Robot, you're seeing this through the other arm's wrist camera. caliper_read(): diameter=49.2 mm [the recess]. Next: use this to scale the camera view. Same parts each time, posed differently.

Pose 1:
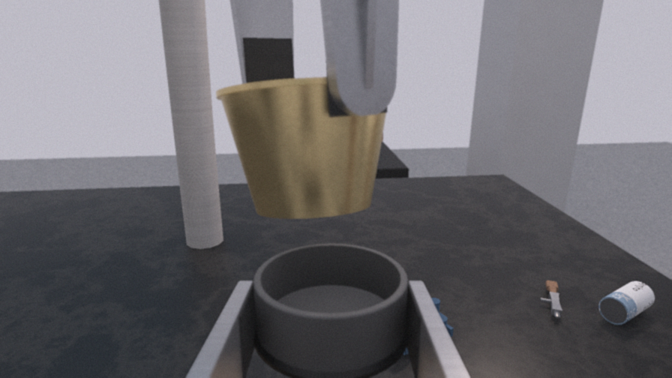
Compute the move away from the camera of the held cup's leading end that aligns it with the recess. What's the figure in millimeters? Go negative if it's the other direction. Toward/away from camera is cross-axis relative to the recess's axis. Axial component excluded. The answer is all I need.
-23.3
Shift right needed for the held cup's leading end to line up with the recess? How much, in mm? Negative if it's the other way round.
+6.0
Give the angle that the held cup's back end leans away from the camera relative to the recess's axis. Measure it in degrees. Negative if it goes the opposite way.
+10

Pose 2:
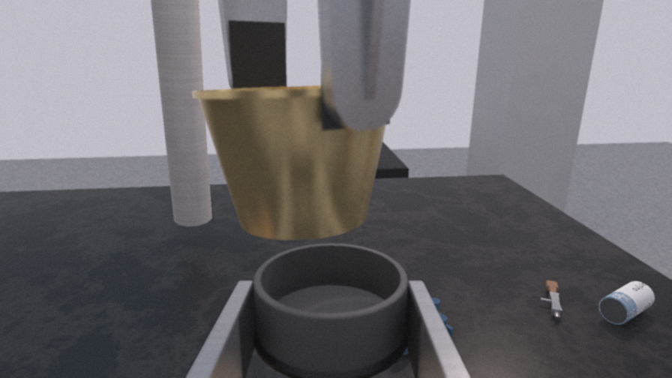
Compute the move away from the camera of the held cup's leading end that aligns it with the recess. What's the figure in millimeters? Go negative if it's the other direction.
-8.0
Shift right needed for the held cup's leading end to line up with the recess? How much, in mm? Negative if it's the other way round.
+9.3
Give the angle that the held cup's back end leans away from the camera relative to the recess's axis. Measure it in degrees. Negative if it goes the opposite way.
+3

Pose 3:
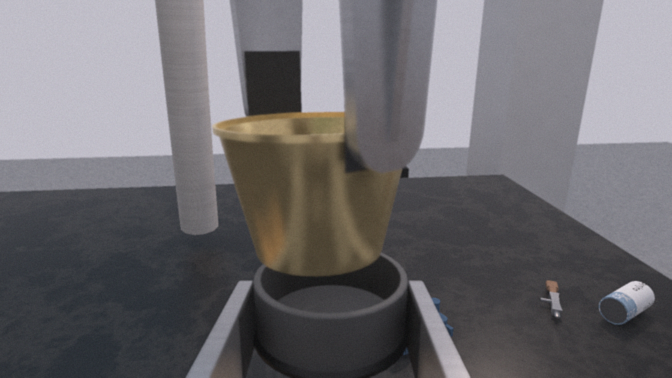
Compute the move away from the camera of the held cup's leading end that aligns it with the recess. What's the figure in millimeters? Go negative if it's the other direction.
-5.5
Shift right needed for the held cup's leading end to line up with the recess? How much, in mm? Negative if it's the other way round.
+3.9
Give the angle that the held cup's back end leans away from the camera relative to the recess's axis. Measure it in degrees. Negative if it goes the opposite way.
+2
